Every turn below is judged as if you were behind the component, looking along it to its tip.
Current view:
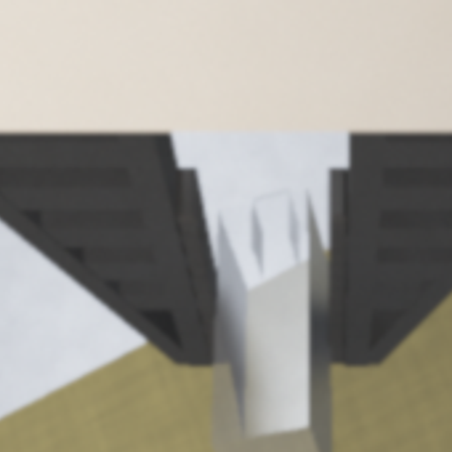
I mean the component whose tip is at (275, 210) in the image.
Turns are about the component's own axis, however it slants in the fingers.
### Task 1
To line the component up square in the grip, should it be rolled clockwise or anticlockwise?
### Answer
Clockwise
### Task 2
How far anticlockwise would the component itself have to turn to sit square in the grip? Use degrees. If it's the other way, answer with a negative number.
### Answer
-14
